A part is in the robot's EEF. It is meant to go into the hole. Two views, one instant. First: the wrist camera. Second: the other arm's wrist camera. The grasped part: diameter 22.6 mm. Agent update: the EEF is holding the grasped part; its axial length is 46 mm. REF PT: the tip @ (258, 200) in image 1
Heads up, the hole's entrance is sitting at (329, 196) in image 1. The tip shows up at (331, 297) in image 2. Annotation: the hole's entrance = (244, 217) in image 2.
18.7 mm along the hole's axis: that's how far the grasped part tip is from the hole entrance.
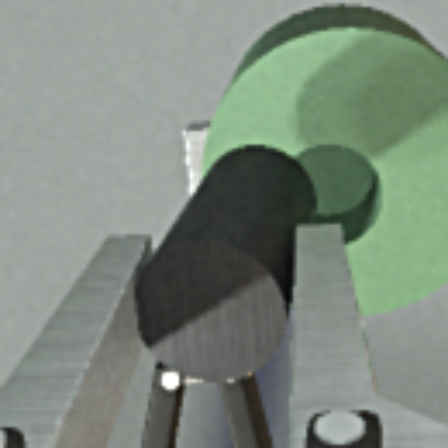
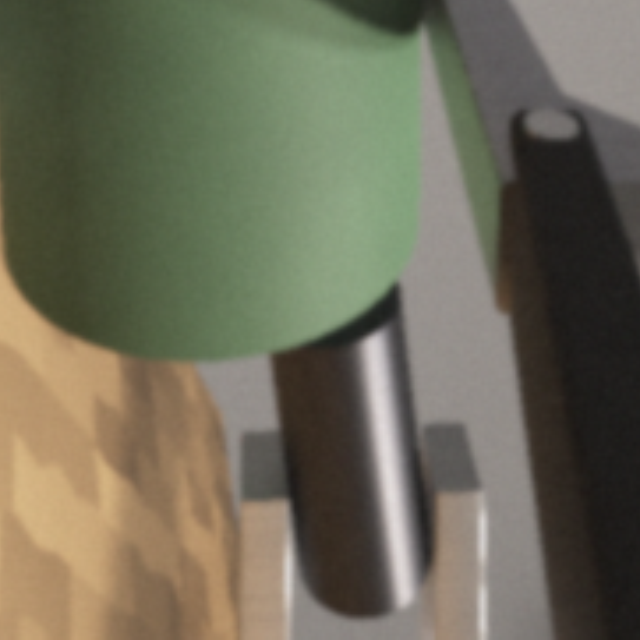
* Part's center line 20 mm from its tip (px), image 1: (239, 242)
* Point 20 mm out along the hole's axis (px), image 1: (331, 227)
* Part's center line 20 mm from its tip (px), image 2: (346, 410)
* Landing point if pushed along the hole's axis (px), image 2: (331, 191)
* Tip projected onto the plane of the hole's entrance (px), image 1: (263, 173)
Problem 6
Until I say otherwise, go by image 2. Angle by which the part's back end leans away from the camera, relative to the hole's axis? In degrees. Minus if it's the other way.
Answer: -3
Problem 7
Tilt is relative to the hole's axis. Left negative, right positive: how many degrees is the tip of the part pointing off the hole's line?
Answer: -6°
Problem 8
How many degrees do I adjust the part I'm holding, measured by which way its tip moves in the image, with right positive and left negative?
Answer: 6°
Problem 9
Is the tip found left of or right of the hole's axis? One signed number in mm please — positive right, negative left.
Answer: 13.6
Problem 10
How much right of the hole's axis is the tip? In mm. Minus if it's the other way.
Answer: 13.6
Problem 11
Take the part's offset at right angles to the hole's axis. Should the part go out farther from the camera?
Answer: No
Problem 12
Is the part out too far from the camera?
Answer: Yes
